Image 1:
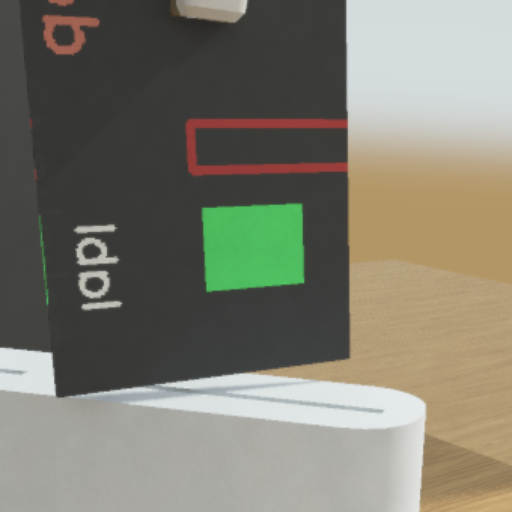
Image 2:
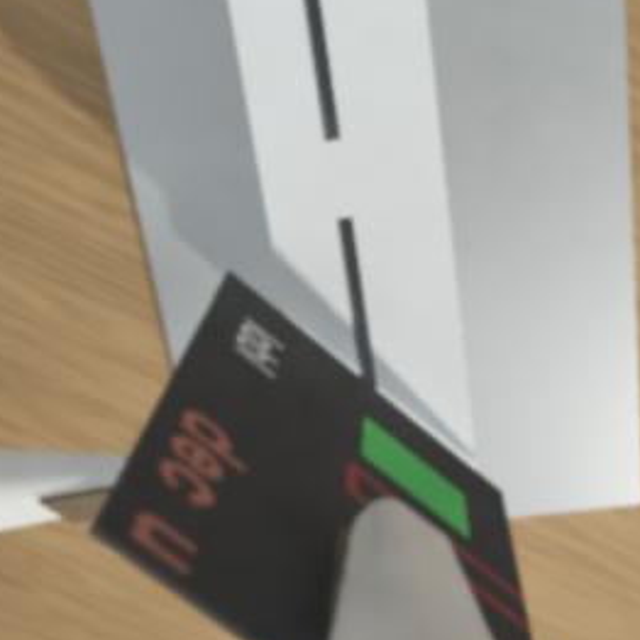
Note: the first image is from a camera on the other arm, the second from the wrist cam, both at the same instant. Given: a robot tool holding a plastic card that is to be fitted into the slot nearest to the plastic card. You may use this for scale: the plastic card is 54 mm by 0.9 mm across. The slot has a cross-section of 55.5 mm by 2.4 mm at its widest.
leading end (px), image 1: (214, 376)
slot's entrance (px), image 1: (228, 395)
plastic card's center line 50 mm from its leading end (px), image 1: (199, 77)
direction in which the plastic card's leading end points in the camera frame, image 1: [0.00, 0.96, 0.27]
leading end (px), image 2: (369, 386)
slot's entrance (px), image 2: (370, 395)
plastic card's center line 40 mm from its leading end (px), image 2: (363, 494)
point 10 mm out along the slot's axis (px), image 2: (369, 421)
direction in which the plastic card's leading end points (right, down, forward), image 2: [0.01, -0.42, 0.91]
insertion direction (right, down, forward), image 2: [0.02, -0.47, 0.88]
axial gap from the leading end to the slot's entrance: 3.0 mm
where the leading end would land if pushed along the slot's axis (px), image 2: (369, 379)
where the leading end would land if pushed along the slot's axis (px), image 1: (214, 393)
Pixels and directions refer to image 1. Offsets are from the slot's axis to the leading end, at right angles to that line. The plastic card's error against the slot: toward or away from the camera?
Away
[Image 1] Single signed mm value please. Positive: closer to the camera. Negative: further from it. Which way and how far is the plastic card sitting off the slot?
-1.1
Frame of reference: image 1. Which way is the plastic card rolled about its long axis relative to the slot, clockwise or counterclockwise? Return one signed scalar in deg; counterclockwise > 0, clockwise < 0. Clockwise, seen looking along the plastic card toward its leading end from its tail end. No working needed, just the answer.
42
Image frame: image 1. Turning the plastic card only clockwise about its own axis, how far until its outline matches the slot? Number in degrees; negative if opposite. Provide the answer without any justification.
42
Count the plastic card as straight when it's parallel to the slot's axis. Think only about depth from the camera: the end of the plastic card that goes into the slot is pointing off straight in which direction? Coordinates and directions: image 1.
Toward the camera
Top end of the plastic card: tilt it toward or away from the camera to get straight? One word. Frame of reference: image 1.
toward
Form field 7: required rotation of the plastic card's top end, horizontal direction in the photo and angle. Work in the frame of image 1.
Right, 3°
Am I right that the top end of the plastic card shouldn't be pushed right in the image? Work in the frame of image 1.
No
